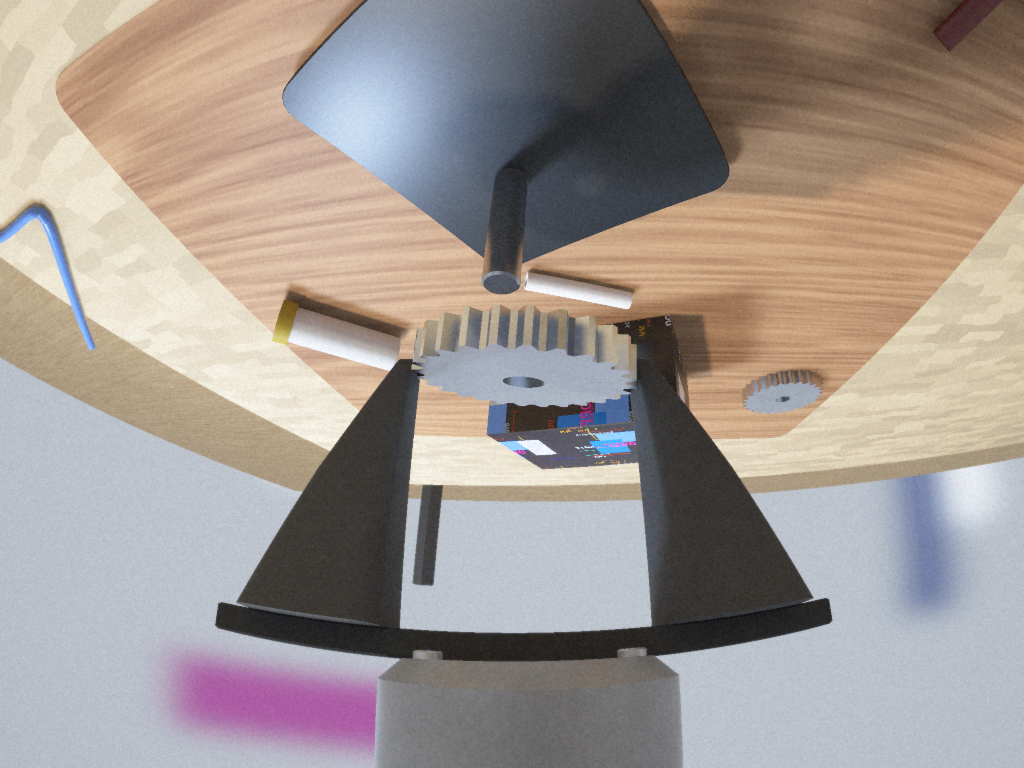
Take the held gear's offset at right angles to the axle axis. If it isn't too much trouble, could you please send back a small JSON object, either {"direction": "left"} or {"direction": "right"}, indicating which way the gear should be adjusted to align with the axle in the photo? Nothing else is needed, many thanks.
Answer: {"direction": "left"}
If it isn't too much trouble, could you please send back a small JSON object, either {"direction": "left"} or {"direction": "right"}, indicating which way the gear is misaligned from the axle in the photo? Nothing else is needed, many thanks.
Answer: {"direction": "right"}
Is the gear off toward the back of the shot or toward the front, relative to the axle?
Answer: Toward the back
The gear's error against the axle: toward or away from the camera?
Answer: Away
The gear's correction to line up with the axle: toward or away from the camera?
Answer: Toward
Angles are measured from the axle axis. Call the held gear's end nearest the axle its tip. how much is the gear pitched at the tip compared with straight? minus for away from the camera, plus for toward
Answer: +9°
